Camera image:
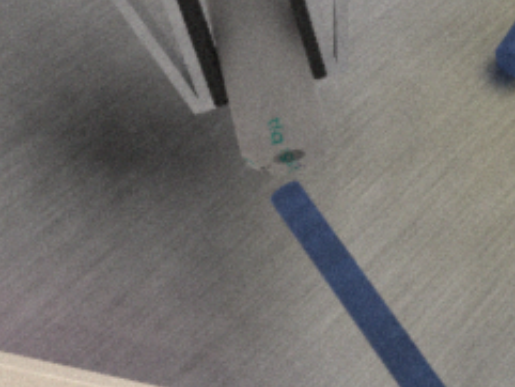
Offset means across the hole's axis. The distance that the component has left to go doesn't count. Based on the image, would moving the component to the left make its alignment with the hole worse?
Yes
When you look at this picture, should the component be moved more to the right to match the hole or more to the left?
right
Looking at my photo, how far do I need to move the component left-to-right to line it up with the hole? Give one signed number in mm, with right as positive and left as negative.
+2 mm
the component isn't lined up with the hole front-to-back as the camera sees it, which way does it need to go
back, away from the camera
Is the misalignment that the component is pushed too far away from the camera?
No
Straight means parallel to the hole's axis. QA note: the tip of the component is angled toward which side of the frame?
Left
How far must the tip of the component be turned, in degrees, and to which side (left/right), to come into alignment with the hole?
19 degrees, right
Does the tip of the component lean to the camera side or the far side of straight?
It leans to the far side, by 4°.
